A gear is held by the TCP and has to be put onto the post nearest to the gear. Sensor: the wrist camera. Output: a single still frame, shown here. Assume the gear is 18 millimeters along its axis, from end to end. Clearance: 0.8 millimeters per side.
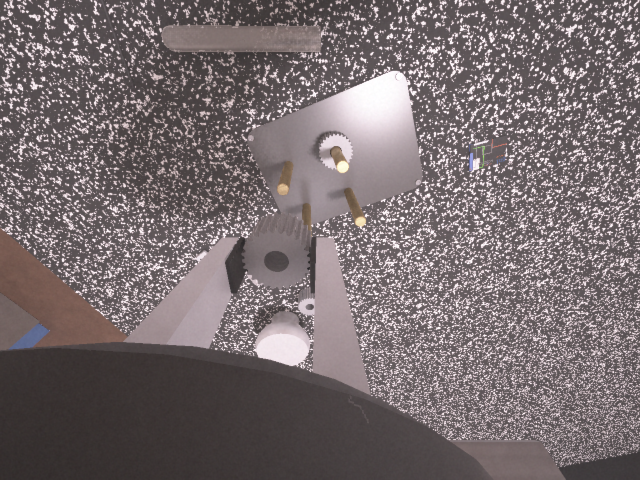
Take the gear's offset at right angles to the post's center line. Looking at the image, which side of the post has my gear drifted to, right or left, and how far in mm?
Right, 5 mm
